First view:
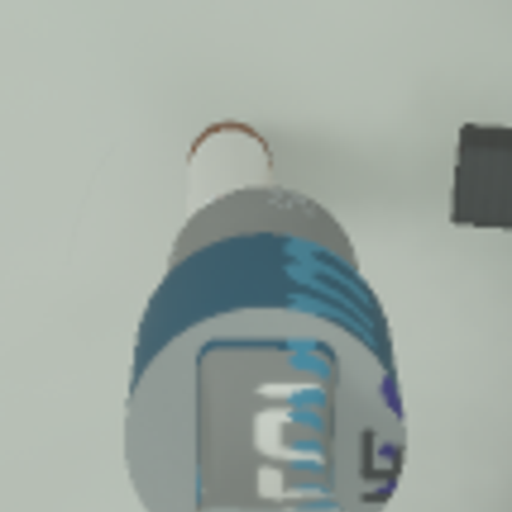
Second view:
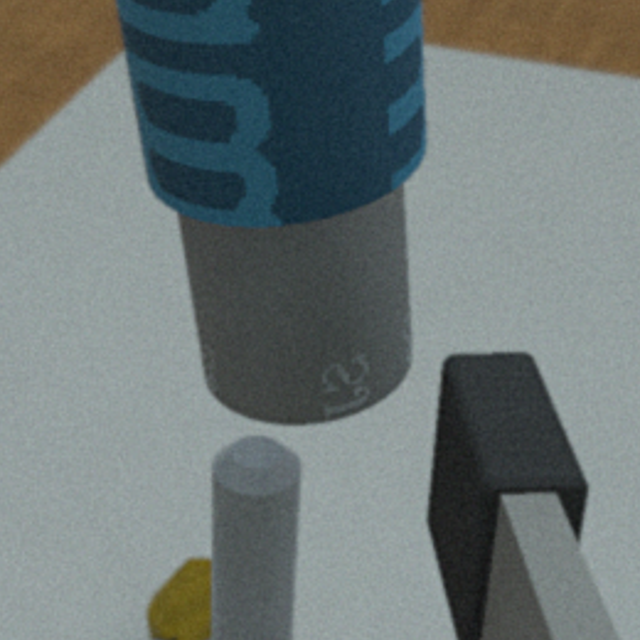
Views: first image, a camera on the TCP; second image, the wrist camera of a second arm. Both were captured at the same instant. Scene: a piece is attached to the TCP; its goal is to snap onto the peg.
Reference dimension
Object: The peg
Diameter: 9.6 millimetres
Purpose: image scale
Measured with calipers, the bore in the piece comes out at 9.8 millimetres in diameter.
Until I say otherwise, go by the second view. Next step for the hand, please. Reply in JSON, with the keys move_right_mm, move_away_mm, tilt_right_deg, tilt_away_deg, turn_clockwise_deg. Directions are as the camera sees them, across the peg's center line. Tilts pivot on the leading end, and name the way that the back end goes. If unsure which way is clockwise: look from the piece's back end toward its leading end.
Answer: {"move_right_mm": -4.8, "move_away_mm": 1.6, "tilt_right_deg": 8, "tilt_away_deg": 0, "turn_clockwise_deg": 0}
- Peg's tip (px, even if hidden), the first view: (239, 299)
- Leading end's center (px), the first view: (262, 282)
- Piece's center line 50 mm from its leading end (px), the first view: (265, 476)
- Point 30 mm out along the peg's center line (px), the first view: (243, 363)
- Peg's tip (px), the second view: (257, 451)
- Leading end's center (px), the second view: (307, 363)
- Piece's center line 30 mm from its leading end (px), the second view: (276, 76)
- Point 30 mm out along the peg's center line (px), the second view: (263, 197)
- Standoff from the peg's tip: 12.7 mm
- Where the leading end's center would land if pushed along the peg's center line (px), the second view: (302, 463)
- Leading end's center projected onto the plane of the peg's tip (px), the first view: (259, 259)
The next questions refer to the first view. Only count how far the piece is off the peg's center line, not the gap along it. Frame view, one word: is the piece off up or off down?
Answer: up
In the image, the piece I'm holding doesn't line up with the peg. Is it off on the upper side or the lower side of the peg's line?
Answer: upper
